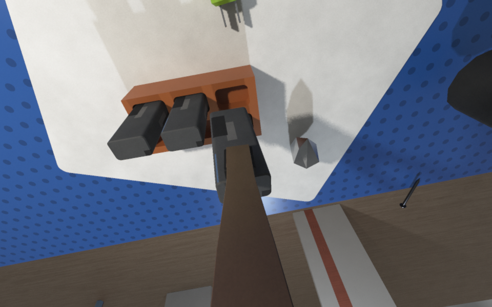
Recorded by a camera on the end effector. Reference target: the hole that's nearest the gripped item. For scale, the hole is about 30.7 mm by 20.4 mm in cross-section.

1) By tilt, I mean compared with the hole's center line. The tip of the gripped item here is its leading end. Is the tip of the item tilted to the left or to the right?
The tip is tilted to the left.
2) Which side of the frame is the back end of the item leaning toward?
Right
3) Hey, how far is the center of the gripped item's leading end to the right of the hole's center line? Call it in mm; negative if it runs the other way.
-4.4
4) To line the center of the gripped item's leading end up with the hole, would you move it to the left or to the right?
right
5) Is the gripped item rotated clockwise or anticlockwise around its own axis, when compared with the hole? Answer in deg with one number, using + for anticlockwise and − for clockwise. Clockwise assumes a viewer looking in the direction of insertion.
-3
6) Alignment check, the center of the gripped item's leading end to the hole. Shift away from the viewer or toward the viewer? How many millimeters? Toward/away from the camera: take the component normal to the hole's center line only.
away, 1.0 mm
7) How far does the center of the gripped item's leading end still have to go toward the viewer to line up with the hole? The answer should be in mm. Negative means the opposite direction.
-1.0
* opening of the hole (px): [232, 97]
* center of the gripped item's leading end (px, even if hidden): [229, 119]
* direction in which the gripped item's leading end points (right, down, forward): [-0.16, -0.62, 0.77]
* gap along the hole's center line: 43.2 mm
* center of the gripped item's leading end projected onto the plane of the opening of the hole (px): [227, 97]
